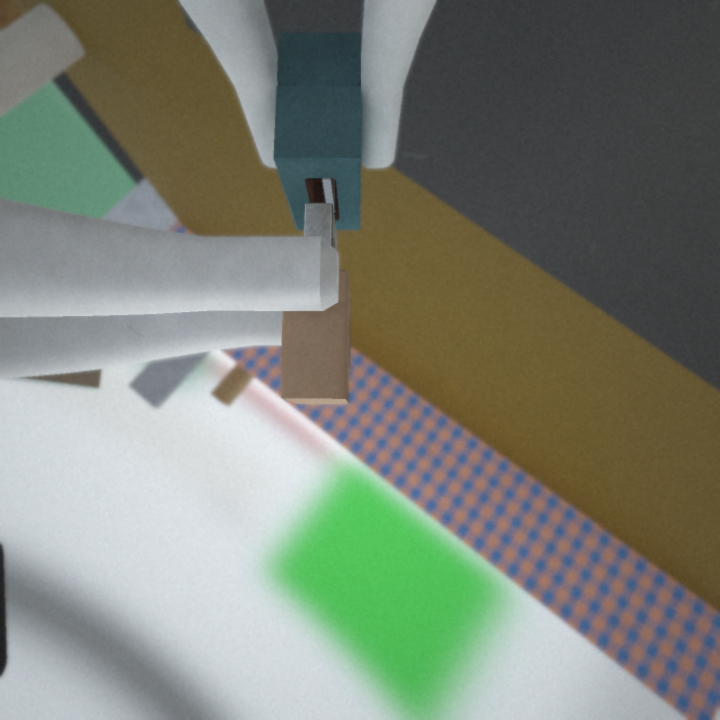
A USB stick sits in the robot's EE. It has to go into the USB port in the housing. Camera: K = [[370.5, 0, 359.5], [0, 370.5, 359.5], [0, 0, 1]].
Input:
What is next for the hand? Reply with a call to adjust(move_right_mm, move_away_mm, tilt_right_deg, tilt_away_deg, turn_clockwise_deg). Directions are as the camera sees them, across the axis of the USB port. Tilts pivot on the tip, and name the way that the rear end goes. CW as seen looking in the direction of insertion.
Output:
adjust(0.2, -0.1, 0, 0, 0)
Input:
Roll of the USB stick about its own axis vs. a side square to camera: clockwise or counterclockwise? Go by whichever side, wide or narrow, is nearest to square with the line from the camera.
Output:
Counterclockwise
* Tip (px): [322, 222]
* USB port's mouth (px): [323, 201]
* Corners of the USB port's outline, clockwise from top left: [304, 178], [335, 178], [339, 220], [313, 220]
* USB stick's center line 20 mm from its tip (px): [320, 333]
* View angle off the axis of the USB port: 57.2 degrees
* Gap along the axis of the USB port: 4 mm
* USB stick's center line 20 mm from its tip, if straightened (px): [320, 333]
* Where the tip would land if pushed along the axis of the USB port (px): [322, 201]
